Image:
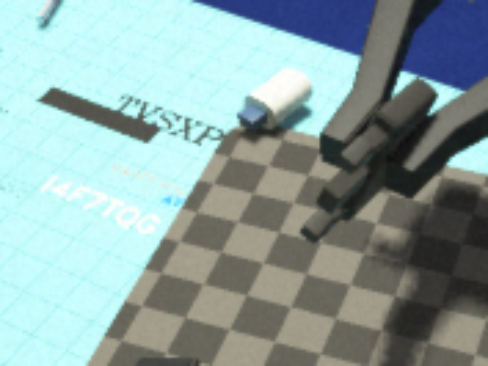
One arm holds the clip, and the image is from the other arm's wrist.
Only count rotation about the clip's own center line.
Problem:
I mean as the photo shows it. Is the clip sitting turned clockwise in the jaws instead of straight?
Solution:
Yes
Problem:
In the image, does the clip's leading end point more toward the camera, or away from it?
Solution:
Toward
